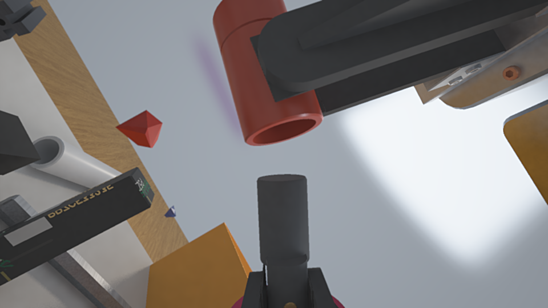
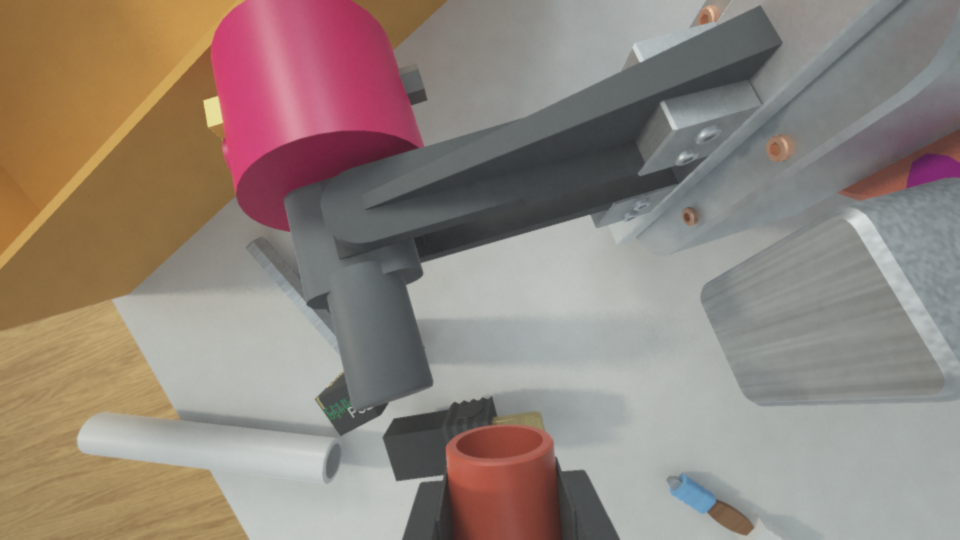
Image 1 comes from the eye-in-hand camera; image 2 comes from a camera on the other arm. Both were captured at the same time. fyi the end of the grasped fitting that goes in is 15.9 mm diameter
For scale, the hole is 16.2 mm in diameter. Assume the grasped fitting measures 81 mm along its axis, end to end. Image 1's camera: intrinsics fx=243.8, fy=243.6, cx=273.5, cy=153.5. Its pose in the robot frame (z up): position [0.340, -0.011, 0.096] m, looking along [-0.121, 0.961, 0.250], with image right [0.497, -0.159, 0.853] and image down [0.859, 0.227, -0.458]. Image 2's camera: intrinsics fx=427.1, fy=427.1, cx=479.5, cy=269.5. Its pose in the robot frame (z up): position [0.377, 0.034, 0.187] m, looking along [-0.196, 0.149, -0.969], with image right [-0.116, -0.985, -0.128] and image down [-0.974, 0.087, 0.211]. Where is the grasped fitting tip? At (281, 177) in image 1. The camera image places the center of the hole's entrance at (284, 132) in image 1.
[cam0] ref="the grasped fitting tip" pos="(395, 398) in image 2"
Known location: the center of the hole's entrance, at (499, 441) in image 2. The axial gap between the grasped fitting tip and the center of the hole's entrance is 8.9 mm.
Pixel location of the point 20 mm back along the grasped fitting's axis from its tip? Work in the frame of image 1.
(284, 239)
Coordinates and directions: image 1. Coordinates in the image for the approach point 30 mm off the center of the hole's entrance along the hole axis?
(322, 256)
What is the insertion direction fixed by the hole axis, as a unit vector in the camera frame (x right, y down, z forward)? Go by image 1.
[-0.28, -0.94, 0.18]
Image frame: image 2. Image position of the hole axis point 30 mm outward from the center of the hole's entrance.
(486, 281)
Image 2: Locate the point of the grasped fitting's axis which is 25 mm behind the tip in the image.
(364, 279)
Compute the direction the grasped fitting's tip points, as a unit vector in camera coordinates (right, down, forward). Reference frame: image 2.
[0.31, 0.91, -0.27]
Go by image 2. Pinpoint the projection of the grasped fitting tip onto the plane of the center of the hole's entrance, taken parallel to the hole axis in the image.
(398, 444)
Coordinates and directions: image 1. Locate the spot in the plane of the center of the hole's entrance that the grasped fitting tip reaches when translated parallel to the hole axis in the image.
(273, 150)
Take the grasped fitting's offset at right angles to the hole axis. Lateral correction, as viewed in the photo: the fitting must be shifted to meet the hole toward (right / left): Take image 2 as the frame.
Right
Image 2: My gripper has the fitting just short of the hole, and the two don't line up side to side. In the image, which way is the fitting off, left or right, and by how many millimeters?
Left, 19.0 mm
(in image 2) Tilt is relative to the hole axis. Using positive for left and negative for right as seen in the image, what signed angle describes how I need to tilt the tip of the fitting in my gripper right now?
12°
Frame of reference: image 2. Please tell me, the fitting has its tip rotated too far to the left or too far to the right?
Too far to the right.
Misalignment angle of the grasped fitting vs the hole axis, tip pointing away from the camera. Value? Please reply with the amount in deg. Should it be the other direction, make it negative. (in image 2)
-15
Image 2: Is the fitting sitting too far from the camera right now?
Yes
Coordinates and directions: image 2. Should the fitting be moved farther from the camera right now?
No
